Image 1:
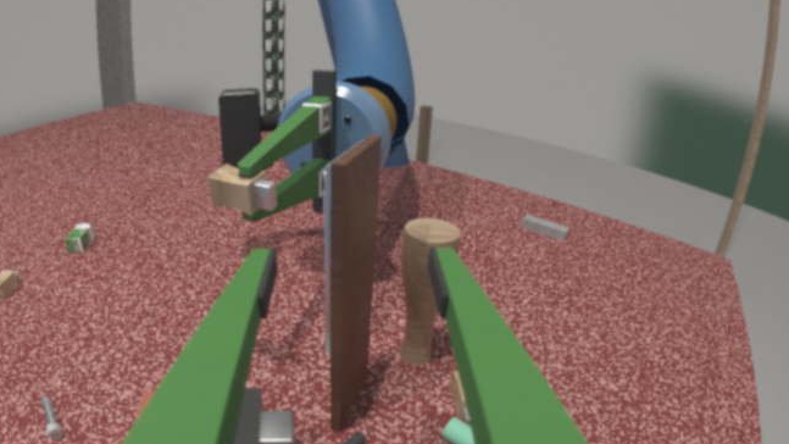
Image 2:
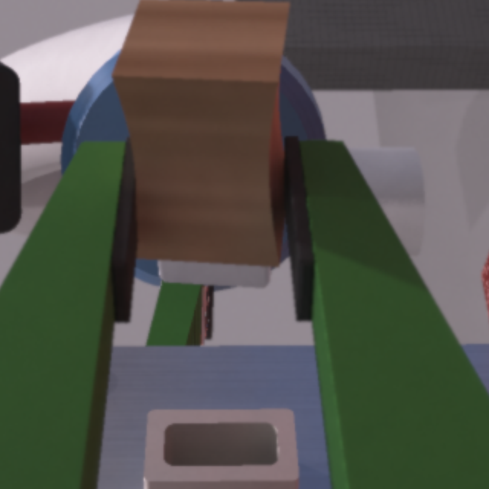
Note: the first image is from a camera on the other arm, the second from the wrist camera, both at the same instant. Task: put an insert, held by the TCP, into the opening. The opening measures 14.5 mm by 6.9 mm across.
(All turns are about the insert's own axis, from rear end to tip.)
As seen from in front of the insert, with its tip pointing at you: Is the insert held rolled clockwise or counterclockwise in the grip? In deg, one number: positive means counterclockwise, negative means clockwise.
8
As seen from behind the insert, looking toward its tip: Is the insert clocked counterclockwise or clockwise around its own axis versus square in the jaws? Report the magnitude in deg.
clockwise, 8°
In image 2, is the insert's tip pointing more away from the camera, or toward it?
away
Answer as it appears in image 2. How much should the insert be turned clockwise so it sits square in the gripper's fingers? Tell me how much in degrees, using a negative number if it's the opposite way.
-8
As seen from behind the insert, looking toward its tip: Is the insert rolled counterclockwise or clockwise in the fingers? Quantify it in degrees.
clockwise, 8°
